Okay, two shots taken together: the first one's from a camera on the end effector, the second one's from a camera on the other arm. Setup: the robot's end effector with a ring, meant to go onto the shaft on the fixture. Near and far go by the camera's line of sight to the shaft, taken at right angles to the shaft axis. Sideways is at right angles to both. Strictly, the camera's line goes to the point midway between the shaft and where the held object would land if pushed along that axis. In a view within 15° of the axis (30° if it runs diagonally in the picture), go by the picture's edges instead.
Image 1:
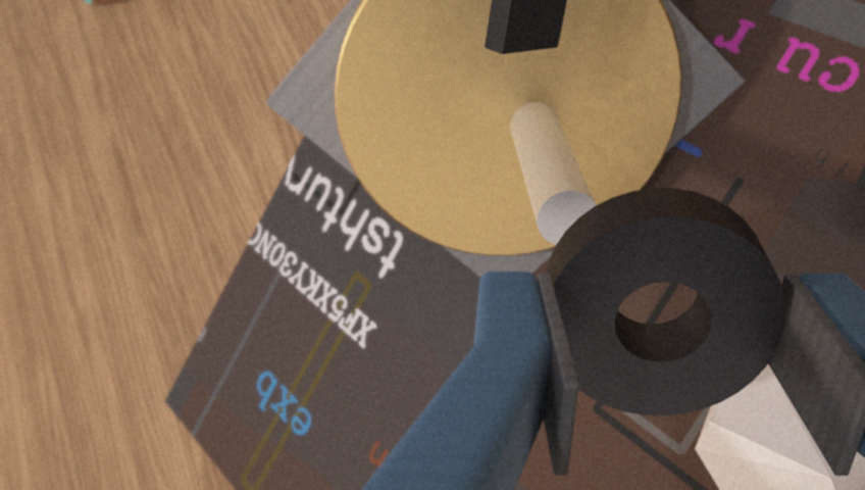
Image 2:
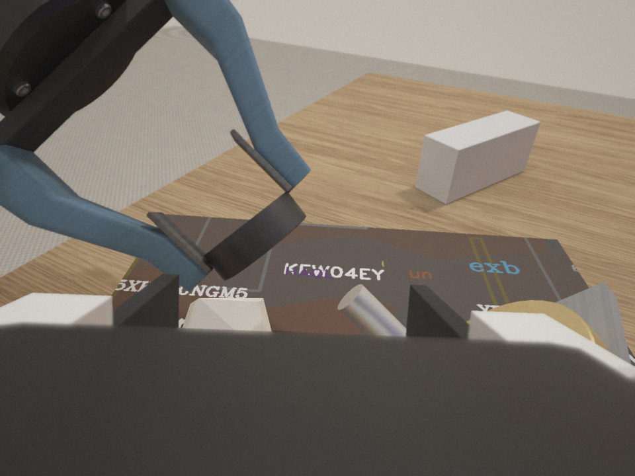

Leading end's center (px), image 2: (265, 247)
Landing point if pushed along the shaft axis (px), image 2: (335, 316)
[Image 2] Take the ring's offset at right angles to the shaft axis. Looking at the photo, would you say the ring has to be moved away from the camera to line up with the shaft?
Yes
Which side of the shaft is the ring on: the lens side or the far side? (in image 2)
the lens side
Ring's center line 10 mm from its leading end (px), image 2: (247, 225)
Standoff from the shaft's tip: 35.4 mm
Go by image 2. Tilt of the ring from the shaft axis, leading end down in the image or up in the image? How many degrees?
7.1° down
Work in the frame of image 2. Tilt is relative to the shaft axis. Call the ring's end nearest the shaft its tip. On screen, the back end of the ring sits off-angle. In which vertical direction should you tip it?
Down
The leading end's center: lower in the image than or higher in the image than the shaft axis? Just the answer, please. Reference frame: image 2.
Lower
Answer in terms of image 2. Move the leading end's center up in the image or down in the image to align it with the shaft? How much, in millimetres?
8.6 mm up
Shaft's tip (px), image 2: (349, 296)
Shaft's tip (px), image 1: (568, 219)
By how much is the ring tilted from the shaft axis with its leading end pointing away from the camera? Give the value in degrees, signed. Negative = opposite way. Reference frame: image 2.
0.6
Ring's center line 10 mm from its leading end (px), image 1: (661, 318)
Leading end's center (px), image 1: (653, 287)
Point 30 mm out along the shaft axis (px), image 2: (292, 240)
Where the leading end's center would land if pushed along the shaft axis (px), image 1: (610, 199)
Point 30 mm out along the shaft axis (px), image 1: (594, 293)
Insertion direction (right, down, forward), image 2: [0.70, 0.70, 0.12]
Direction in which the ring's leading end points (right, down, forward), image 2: [0.61, 0.78, 0.13]
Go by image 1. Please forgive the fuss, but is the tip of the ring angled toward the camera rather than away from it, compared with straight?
No
